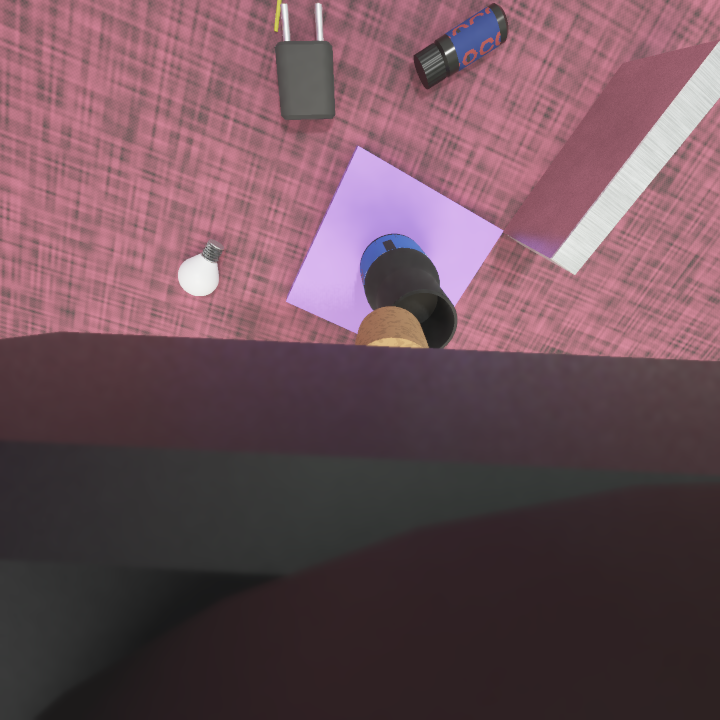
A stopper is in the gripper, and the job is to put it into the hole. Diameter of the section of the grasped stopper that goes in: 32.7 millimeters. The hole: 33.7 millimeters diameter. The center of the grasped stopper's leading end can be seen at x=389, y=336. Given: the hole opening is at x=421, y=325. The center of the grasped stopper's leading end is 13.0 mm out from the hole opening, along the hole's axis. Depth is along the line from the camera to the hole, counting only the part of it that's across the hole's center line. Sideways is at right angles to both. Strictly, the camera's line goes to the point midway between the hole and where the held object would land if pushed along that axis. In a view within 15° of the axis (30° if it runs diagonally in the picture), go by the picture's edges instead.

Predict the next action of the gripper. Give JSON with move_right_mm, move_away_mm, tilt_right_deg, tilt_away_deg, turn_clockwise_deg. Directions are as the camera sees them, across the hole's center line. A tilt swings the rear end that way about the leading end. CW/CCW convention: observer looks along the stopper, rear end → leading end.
{"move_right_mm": 15.9, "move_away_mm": 6.9, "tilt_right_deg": 6, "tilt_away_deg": 1, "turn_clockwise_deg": 0}
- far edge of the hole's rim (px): x=431, y=352
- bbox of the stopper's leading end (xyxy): [357, 306, 422, 364]
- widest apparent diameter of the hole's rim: 68 px
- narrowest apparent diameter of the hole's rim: 60 px
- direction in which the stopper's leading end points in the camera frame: [0.04, -0.48, 0.87]
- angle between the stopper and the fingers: 20°
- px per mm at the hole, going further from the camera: 1.8
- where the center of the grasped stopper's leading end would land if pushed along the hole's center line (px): x=386, y=325
